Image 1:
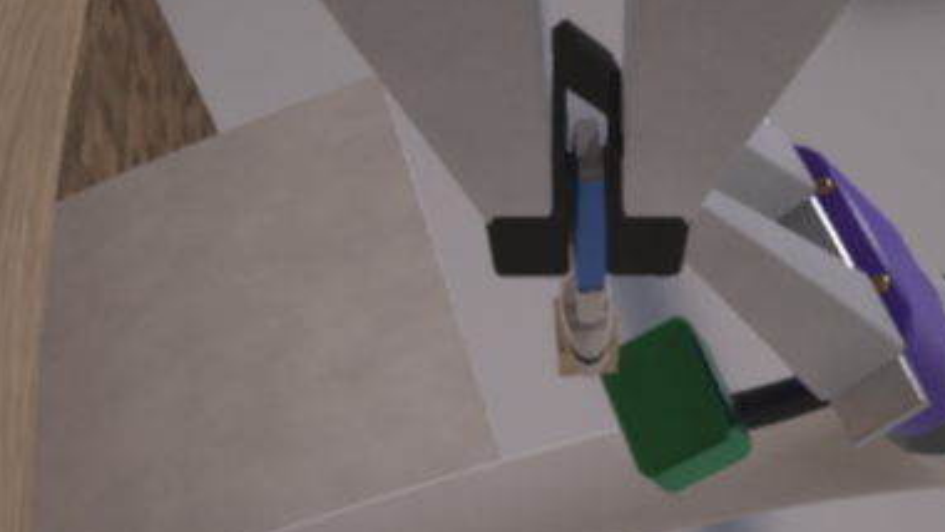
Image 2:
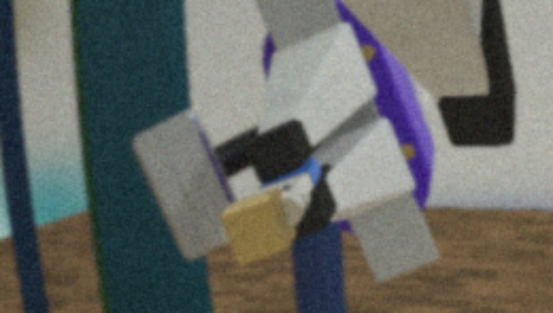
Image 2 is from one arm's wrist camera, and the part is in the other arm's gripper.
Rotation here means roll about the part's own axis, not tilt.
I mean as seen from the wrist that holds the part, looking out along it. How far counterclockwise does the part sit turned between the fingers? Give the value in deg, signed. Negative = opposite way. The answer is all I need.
5
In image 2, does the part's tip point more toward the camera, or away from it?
Toward
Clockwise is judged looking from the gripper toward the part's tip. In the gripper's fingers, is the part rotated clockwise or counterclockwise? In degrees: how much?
Counterclockwise, 5°
